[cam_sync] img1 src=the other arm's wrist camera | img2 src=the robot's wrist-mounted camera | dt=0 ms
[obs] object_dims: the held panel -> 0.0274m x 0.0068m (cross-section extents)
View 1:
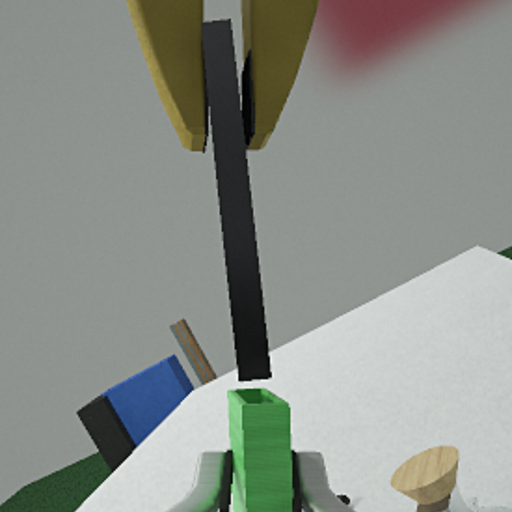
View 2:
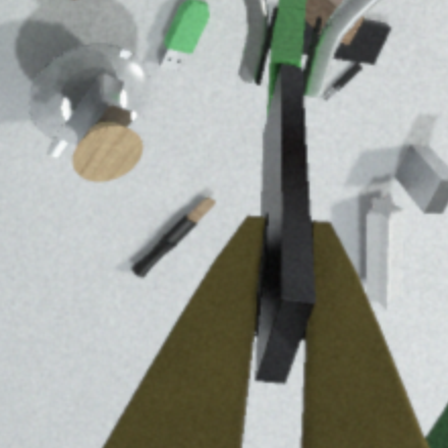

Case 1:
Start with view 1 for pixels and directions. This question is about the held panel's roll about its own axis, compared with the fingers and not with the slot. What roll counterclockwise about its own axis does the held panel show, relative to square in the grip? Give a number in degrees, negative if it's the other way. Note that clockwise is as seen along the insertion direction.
-9
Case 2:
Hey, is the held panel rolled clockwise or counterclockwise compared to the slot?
Clockwise
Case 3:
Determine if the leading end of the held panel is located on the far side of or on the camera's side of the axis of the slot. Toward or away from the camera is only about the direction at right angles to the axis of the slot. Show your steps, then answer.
View 1: tip at (256,373), slot at (255,395)
View 2: tip at (282,100), slot at (283,99)
Let g be the gap along the axis, d the offset away from view 1's camera, and s the offset to the right in view 1
s ≈ 0.5 mm
In view 1 it looks 4.8 mm out along the axis: 0.99 g + 0.12 d = 4.8
In view 2 it looks 0.5 mm out along the axis: 0.61 g + 0.79 d - 0.08 s = 0.5
Solving: g = 5.3 mm, d = -3.4 mm
So: Camera's side
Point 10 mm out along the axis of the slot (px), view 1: (253,352)
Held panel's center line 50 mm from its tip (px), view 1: (232,157)
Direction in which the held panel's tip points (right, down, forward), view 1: [0.11, 0.99, -0.01]
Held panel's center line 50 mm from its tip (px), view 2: (283,228)
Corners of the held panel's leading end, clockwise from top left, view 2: (281,63), (302,67), (283,135), (263,132)
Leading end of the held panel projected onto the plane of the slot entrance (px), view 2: (283,90)
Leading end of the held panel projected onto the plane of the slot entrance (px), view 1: (257,397)
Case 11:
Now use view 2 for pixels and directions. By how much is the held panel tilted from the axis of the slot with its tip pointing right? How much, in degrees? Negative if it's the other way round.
-4
